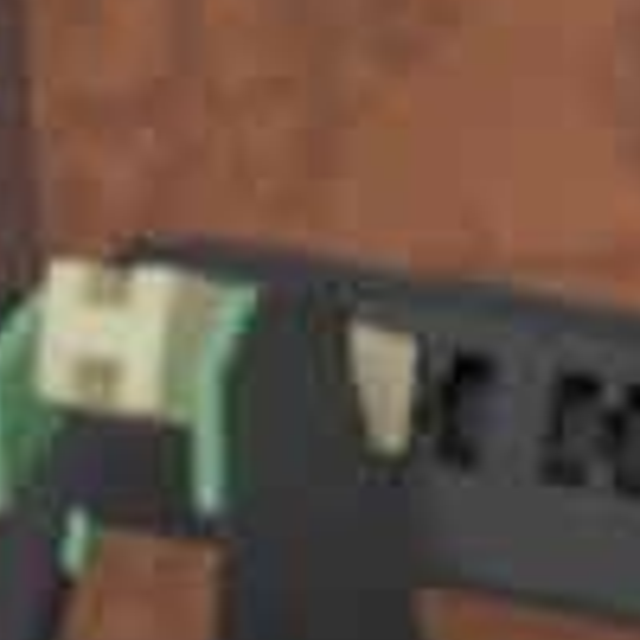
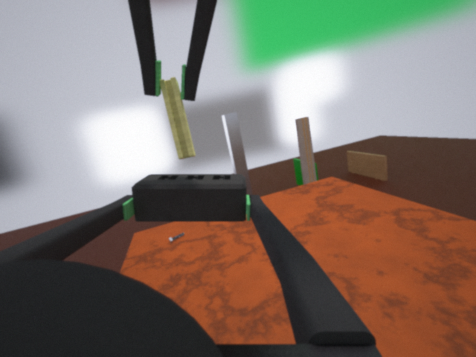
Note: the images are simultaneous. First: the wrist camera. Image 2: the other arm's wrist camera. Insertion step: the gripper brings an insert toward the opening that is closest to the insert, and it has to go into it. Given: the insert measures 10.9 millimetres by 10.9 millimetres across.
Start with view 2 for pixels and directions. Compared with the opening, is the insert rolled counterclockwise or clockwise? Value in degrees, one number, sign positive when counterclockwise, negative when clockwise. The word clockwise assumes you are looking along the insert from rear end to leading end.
+5
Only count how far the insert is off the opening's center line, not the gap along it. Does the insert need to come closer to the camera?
Yes.
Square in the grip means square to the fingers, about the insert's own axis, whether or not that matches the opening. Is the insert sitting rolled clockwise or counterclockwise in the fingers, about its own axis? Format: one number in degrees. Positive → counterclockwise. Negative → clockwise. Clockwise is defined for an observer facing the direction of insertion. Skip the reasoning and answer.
-7
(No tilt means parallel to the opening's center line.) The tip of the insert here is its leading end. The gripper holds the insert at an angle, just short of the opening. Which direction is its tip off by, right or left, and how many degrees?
Right, 11 degrees
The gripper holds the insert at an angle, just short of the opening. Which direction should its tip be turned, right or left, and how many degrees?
Left, 11 degrees
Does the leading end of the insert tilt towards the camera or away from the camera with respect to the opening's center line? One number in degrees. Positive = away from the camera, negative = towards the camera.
-11
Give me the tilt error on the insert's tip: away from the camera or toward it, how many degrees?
Toward the camera, 11°
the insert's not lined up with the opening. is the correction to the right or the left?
to the right
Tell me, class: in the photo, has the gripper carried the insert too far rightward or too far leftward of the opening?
It has carried it too far leftward.
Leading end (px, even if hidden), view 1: [362, 393]
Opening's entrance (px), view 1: [430, 403]
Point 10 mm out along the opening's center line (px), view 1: [414, 413]
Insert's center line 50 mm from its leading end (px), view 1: [126, 340]
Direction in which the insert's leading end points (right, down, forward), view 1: [0.31, 0.20, 0.93]
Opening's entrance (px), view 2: [194, 177]
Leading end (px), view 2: [187, 157]
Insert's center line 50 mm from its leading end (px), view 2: [170, 87]
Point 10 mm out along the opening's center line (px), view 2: [194, 163]
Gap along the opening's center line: 0.0140 m
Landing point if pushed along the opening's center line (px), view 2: [188, 176]
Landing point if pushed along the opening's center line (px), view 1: [388, 380]
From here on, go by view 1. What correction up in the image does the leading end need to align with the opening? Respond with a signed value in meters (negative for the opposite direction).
-0.0024
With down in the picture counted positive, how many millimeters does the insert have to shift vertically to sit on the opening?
2.4 mm
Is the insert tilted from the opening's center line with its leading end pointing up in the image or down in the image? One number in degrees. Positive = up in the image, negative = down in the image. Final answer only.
-10
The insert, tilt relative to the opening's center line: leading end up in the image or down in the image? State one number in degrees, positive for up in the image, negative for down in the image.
-10
